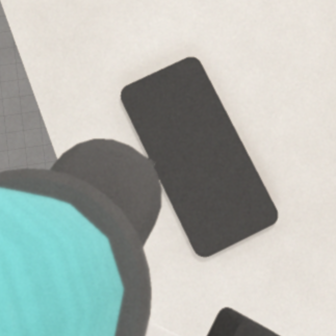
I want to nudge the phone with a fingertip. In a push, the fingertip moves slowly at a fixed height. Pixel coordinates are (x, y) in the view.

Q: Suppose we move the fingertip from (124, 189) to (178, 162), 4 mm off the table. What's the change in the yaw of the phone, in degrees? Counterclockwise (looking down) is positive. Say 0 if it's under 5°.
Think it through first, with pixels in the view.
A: In the view, it goes mostly right.
The center of mass is at (197, 154).
The push's line passes through the center of mass.
Pushing right, through the center of mass, slides it with almost no turn.
Answer: 0
